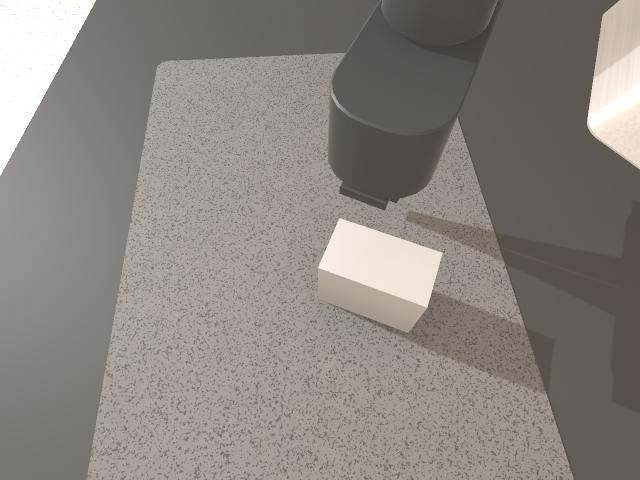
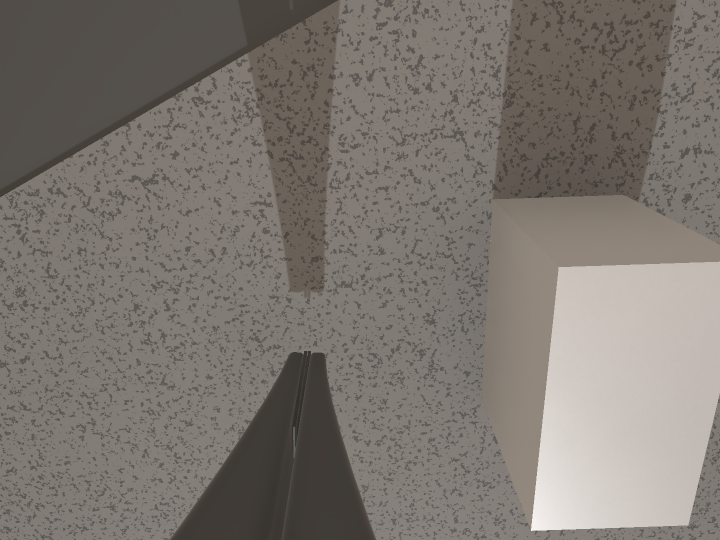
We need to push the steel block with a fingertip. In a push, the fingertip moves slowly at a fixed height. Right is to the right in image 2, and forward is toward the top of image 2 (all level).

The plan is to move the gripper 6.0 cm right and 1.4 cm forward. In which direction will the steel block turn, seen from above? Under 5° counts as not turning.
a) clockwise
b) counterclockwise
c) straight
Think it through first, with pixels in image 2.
The push goes from [307, 381] to [549, 332].
In image 2, it goes mostly right.
The center of mass is at [581, 347]. Projected to the push's height, it's at [568, 330].
The push's line passes through the center of mass.
Pushing right, through the center of mass, slides it with almost no turn.
Answer: c

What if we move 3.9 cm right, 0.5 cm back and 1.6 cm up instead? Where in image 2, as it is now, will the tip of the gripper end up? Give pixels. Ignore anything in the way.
[470, 438]

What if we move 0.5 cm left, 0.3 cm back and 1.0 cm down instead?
[293, 372]
